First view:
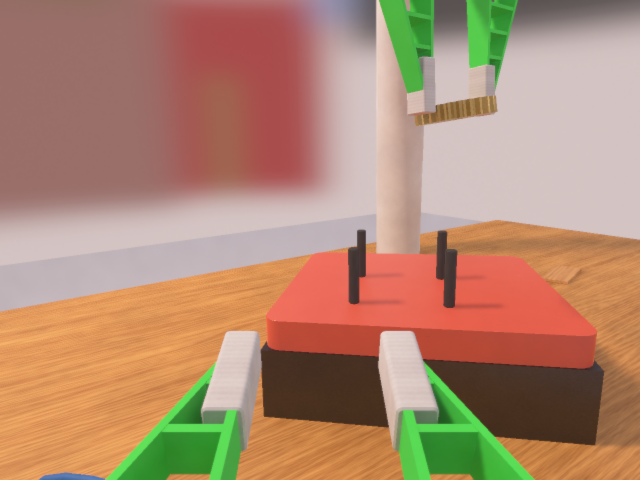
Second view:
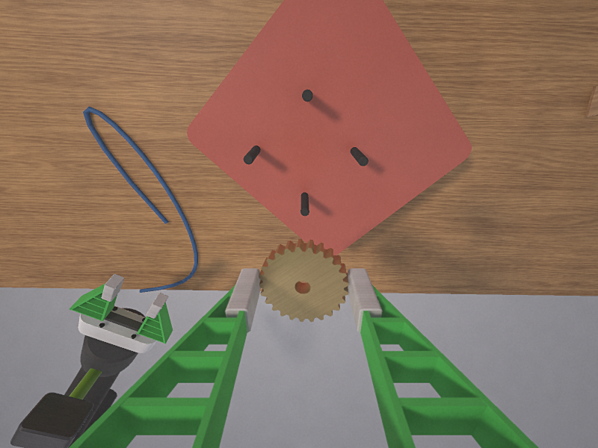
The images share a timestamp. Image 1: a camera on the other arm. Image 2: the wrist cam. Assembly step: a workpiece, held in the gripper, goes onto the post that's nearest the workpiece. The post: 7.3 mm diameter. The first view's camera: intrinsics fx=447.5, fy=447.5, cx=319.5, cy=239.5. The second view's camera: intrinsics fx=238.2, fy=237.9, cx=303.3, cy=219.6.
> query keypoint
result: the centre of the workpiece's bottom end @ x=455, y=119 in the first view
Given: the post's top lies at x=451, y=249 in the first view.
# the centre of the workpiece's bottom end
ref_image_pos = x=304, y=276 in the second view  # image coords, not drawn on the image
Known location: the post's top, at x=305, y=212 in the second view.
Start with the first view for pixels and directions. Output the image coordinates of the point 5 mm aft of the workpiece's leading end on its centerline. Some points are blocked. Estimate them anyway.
x=454, y=110
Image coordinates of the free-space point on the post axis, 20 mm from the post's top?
x=452, y=218
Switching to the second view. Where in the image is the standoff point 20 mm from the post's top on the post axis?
x=305, y=224
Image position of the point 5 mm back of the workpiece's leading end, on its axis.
x=303, y=282
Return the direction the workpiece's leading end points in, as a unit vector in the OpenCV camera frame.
[0.10, -0.38, 0.92]
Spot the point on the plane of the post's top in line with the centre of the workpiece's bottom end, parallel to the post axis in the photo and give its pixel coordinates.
x=303, y=212
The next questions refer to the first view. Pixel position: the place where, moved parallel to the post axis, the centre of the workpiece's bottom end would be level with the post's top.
x=450, y=250
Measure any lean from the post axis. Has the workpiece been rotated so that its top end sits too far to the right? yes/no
no
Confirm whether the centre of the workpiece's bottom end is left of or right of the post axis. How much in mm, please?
Left, 0.8 mm
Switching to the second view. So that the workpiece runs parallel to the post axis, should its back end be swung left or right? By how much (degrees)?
Right, 5.9°
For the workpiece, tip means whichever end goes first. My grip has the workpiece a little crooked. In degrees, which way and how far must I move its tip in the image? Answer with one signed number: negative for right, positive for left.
5.9°
